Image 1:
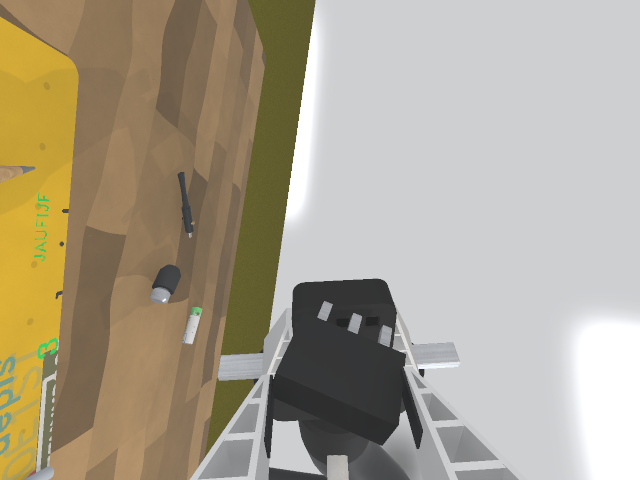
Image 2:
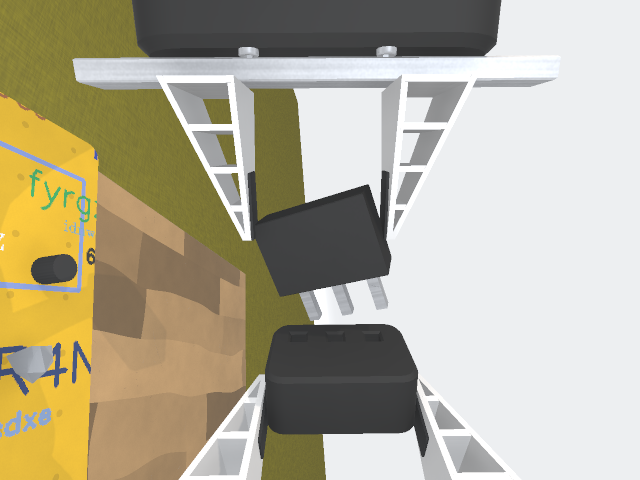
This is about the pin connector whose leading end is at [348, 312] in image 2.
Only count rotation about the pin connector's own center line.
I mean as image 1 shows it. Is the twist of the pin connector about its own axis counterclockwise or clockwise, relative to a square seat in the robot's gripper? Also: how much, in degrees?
clockwise, 16 degrees

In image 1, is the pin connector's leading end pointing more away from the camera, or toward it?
away

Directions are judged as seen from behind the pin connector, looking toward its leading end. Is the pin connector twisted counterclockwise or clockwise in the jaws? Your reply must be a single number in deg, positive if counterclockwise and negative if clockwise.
-16
